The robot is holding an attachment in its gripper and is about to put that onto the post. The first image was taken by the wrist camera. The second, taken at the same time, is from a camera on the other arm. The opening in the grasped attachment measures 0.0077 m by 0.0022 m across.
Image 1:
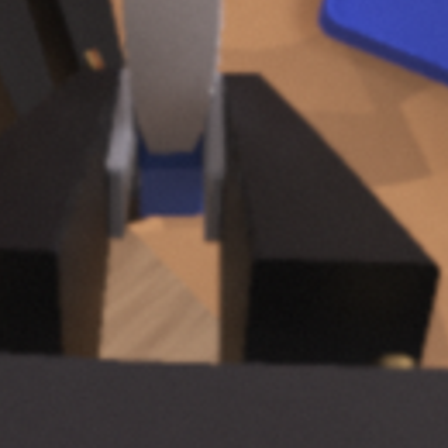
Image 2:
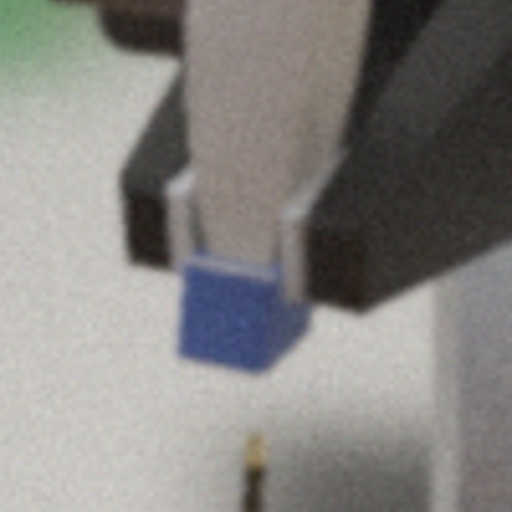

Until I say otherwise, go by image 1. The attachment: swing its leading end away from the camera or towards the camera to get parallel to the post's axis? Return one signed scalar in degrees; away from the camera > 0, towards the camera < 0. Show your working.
If it were straight, the attachment would be seen about 40° from end-on
It's seen about 44° from end-on
Its tail end leans 44 - 40 = 4° away from the camera, so its leading end points towards the camera
=> 4

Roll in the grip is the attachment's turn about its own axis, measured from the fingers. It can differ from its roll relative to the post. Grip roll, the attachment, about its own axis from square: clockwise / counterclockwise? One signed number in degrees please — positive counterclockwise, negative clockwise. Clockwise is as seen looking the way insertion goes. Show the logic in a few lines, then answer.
Across its leading end, its midline runs from [138, 182] to [200, 180]
Square in the fingers, that would run from [138, 180] to [200, 181]
So it's rolled about 5° counterclockwise
=> 5

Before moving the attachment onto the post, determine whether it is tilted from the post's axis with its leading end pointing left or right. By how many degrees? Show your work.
Leading end at [169, 181]
30 mm back along its center line: [169, 9]
If it were straight, that would be at [195, 22]
The difference has a component of 26.7 px left
At about 8.23 px/mm, that's 26.7 / 8.23 = 3.2 mm
Its tail end leans asin(3.2 / 30) = 6° that way, so its leading end points right
=> Right, 6 degrees

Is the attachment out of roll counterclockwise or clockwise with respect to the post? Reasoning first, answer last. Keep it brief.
Across its leading end, its midline runs from [138, 182] to [200, 180]
Matched to the post, that would run from [140, 189] to [198, 173]
So it's rolled about 18° clockwise
=> Clockwise

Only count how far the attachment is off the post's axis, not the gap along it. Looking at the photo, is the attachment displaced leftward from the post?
No

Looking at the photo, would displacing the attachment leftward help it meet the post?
Yes

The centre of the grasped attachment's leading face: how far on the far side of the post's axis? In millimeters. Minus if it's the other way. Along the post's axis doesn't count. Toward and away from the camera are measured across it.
-23.8

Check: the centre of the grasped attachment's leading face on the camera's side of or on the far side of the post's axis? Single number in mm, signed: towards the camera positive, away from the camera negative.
23.8
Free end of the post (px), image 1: [98, 64]
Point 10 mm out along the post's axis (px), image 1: [101, 16]
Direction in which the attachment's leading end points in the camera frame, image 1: [0.02, 0.68, 0.73]
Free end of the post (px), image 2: [255, 444]
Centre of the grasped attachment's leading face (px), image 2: [244, 346]
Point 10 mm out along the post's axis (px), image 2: [260, 322]
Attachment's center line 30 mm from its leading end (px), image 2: [278, 40]
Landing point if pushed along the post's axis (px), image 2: [244, 360]
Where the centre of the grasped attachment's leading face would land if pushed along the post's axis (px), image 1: [168, 187]

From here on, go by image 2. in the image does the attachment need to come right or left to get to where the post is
right

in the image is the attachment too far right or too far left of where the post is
too far left

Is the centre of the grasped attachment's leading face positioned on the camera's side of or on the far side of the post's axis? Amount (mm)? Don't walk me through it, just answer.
Far side, 26.9 mm

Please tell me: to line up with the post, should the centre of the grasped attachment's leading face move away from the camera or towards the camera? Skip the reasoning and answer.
Towards
